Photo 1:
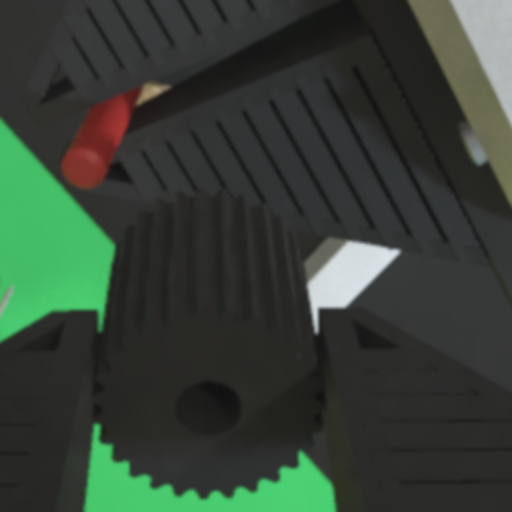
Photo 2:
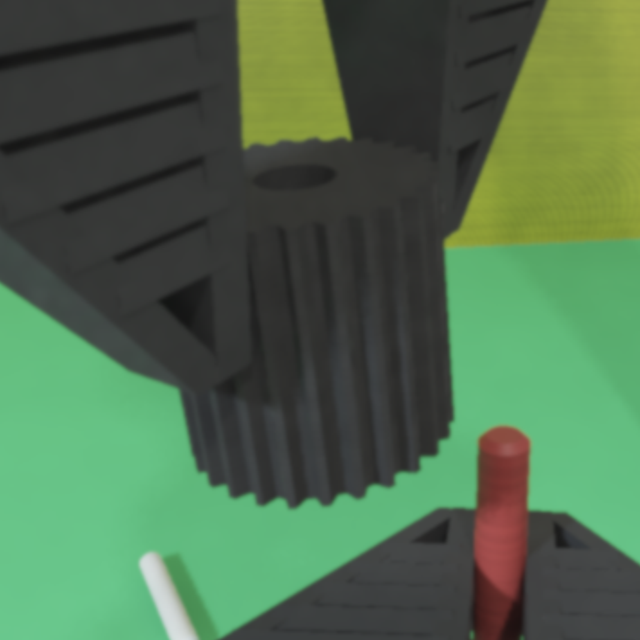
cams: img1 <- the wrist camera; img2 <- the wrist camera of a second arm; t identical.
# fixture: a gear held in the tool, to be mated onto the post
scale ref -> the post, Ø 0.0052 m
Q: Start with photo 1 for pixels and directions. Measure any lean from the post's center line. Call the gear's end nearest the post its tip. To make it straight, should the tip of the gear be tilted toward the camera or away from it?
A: The tip should be tilted 2° toward the camera.
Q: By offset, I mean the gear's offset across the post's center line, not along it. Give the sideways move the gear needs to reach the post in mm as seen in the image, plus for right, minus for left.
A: -17.0 mm
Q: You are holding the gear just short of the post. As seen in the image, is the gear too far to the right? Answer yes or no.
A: Yes
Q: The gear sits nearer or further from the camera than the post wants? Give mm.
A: Further, 3.7 mm.
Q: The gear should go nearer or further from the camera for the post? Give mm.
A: Nearer, 3.7 mm.
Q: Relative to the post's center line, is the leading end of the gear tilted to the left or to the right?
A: Left
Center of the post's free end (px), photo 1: [81, 171]
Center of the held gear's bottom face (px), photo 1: [207, 272]
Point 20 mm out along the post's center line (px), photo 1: [33, 271]
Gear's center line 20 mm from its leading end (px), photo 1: [208, 396]
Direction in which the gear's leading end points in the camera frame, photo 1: [0.00, -0.35, 0.94]
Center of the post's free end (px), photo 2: [504, 434]
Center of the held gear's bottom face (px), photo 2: [326, 423]
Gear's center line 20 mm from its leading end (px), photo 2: [298, 198]
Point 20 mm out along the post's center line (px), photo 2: [511, 232]
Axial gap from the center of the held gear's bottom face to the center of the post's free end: 5.5 mm
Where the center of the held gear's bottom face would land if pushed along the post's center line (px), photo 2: [328, 481]
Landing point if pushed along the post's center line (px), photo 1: [213, 245]
